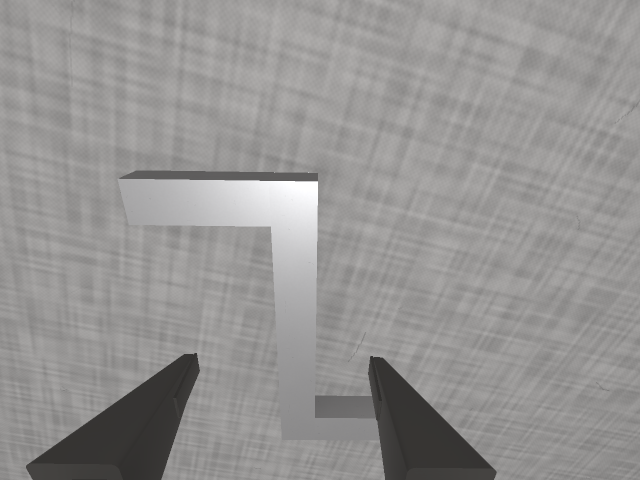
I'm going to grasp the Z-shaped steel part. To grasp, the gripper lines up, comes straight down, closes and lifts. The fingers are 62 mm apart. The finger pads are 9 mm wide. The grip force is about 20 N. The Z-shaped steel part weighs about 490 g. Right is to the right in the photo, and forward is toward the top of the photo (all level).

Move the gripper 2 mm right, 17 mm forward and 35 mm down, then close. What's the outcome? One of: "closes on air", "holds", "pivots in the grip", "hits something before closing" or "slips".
holds

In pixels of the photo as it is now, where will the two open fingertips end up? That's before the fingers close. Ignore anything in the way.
(222, 271) and (363, 273)
